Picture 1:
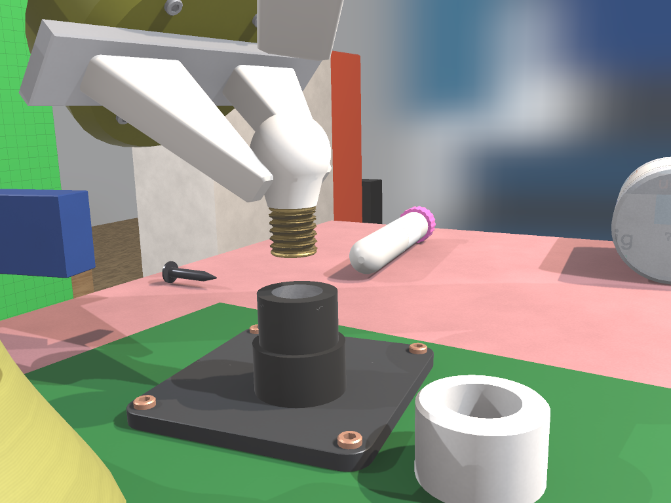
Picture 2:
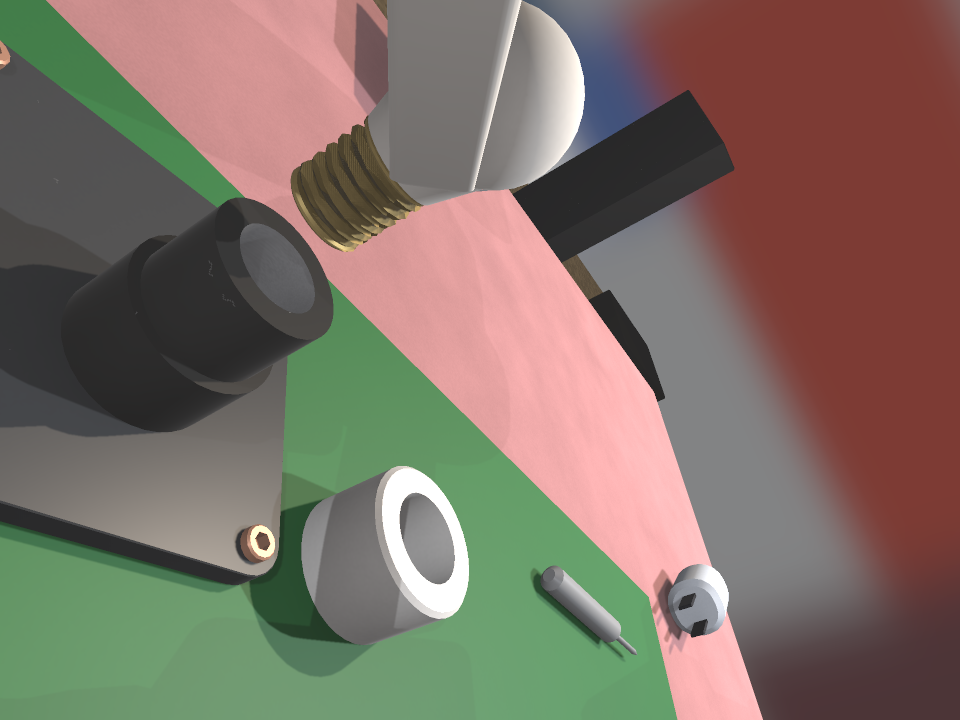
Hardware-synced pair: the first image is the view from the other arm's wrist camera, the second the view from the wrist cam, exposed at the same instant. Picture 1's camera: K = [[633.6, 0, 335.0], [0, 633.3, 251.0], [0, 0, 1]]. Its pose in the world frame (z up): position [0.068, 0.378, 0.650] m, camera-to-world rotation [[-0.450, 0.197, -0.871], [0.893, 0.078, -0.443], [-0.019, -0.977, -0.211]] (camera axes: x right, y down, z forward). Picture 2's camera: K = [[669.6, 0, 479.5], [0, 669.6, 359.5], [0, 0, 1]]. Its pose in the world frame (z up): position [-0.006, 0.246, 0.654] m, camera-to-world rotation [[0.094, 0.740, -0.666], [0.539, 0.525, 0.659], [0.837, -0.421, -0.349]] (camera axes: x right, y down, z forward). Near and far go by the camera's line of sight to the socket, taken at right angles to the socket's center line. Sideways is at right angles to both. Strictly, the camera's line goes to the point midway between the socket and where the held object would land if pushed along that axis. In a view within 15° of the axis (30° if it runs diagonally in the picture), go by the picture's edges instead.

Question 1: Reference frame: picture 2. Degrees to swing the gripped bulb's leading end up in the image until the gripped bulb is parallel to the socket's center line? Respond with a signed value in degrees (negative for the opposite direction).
0
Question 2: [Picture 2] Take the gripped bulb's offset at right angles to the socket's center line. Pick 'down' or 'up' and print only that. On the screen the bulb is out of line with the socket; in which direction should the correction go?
down
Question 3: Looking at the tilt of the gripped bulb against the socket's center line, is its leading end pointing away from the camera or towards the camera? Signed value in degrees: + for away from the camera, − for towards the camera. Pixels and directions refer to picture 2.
0
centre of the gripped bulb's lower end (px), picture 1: (293, 253)
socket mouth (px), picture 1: (297, 291)
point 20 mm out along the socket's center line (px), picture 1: (295, 222)
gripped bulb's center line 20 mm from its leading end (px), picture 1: (291, 184)
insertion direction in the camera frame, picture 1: [0.02, 0.98, 0.21]
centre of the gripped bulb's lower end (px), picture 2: (323, 210)
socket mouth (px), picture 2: (279, 268)
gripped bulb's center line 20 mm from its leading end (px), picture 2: (438, 135)
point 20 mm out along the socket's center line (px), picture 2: (386, 199)
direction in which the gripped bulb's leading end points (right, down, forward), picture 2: [-0.84, 0.42, 0.35]
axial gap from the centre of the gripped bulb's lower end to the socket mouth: 0.0105 m
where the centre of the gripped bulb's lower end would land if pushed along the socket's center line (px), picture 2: (269, 246)
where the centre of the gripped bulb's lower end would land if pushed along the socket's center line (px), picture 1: (295, 288)
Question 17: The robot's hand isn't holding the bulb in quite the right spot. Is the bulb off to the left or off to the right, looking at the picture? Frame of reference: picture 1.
It's off to the left.
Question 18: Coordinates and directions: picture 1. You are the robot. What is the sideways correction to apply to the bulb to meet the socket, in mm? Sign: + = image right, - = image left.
+0.6 mm
